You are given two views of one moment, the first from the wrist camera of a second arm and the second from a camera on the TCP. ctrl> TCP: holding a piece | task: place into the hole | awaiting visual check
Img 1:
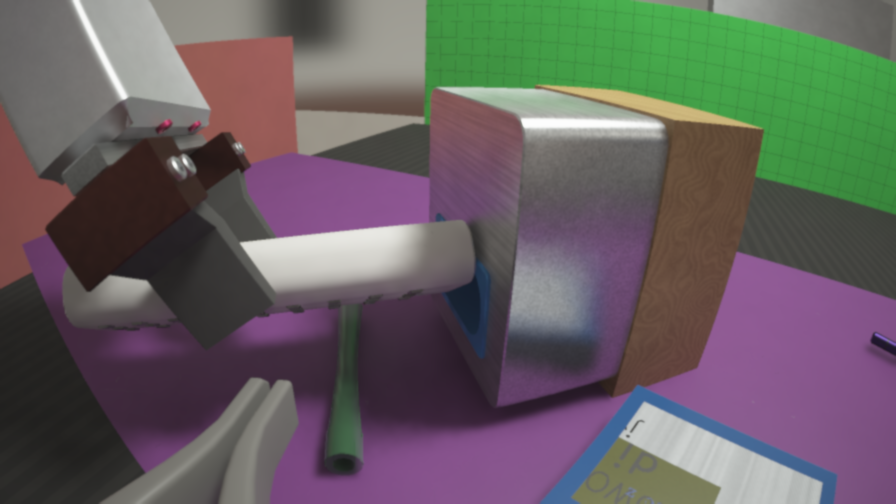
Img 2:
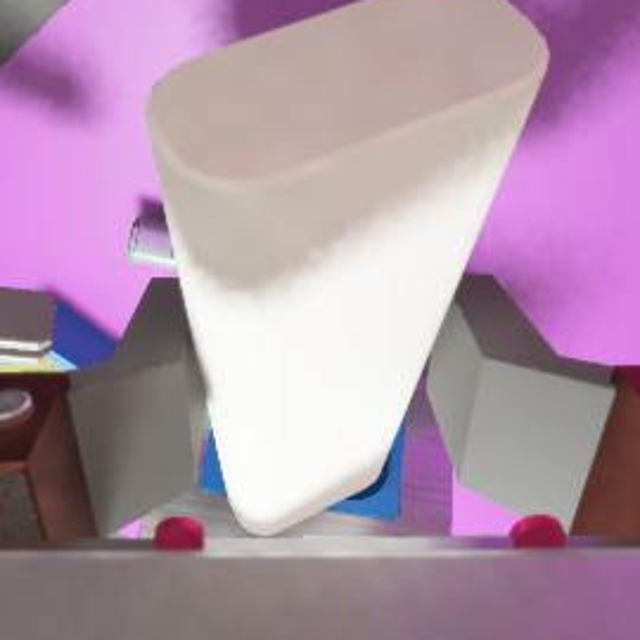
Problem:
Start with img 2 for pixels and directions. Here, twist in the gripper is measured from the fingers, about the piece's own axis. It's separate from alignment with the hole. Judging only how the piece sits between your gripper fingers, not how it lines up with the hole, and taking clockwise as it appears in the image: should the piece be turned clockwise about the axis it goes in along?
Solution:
Yes
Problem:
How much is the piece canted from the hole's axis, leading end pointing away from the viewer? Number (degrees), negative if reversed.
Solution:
0
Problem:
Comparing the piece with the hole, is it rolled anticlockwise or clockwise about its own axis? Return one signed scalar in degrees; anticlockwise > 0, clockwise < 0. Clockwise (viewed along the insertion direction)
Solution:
36
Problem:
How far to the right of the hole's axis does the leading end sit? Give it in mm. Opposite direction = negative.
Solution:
0.9
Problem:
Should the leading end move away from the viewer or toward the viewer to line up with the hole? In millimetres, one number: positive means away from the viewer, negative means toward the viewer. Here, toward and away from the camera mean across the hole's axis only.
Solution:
7.6
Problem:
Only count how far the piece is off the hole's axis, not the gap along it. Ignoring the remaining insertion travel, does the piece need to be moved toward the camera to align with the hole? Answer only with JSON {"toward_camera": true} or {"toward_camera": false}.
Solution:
{"toward_camera": false}
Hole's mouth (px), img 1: (456, 279)
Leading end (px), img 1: (455, 258)
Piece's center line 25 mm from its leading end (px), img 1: (380, 267)
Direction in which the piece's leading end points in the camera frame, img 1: [0.95, -0.11, 0.28]
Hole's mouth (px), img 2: (304, 449)
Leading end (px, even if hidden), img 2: (305, 476)
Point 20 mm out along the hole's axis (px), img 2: (307, 419)
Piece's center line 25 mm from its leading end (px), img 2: (309, 441)
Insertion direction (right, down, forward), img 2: [0.03, 0.50, 0.87]
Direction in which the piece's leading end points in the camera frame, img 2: [0.03, 0.50, 0.87]
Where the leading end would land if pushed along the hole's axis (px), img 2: (305, 477)
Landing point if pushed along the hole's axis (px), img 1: (455, 258)
